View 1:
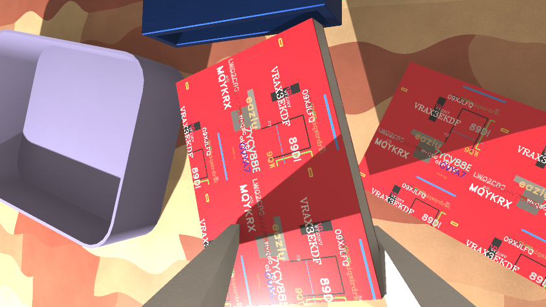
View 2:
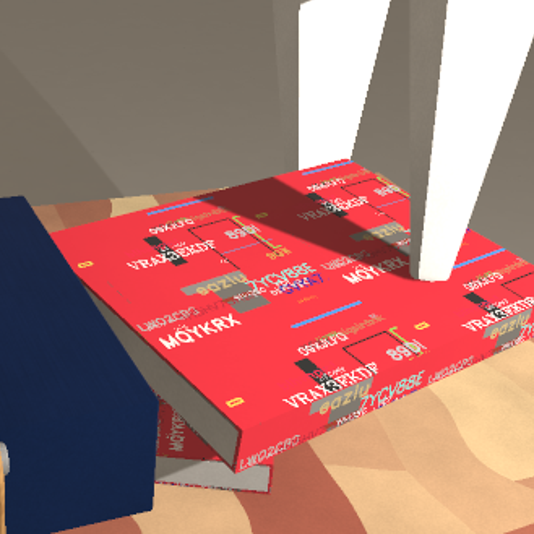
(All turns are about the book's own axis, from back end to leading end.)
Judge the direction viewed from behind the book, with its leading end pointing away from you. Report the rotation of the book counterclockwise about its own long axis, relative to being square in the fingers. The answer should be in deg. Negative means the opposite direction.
30
